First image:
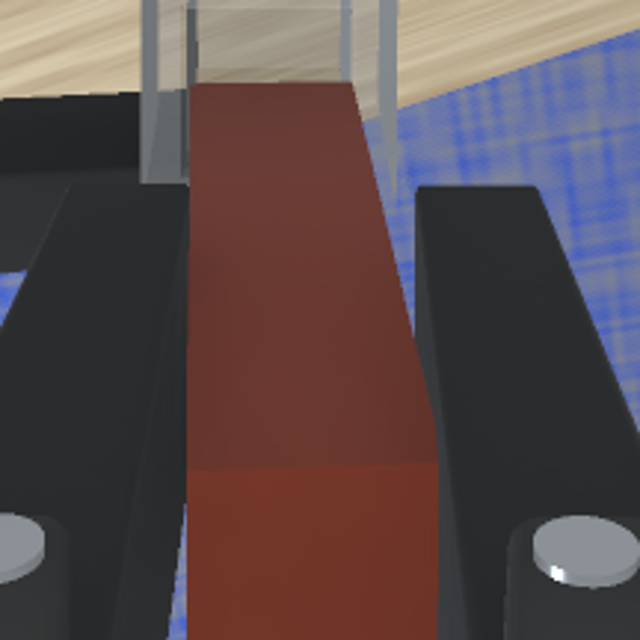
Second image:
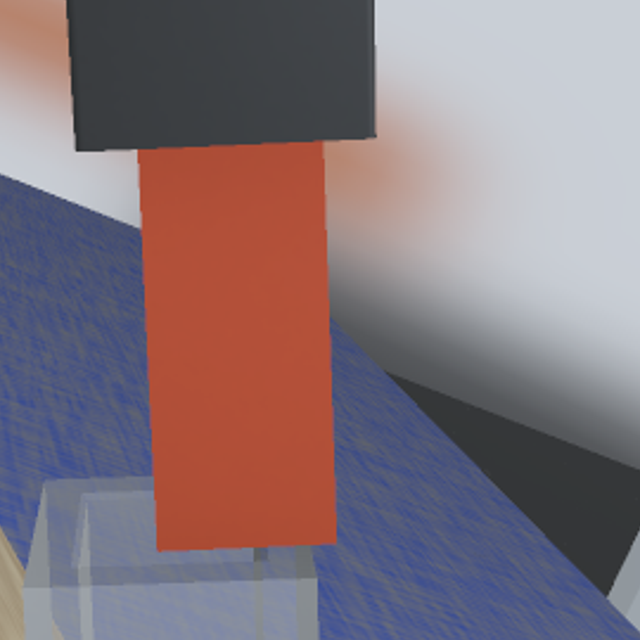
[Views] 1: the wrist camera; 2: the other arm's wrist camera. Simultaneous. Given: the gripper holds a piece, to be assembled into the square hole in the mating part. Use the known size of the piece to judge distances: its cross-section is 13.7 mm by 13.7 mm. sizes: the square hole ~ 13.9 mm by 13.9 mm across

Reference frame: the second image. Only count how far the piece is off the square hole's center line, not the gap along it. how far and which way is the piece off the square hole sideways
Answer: 6 mm right
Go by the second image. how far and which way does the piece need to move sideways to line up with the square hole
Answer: 6 mm left
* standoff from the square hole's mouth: 0 mm
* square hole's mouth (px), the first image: (269, 91)
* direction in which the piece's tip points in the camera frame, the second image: [0.05, 0.99, 0.13]
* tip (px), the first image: (271, 161)
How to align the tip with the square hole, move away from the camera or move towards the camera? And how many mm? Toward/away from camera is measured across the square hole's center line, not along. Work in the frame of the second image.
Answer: 0 mm
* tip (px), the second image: (242, 515)
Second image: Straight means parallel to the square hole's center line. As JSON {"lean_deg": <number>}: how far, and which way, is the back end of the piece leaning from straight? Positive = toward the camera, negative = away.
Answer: {"lean_deg": -2}
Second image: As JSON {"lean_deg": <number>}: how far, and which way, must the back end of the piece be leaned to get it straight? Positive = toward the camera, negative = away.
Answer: {"lean_deg": 2}
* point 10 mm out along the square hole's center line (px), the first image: (269, 134)
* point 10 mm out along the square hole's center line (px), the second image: (165, 405)
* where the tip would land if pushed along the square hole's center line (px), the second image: (242, 521)
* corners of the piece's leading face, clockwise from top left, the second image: (158, 490), (319, 483), (337, 543), (157, 551)
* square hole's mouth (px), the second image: (169, 524)
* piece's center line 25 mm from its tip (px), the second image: (230, 208)
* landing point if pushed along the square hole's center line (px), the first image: (271, 159)
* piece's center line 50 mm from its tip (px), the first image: (303, 473)
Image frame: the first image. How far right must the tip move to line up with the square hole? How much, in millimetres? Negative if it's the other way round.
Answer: 0
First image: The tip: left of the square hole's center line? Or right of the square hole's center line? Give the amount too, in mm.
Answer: 0 mm
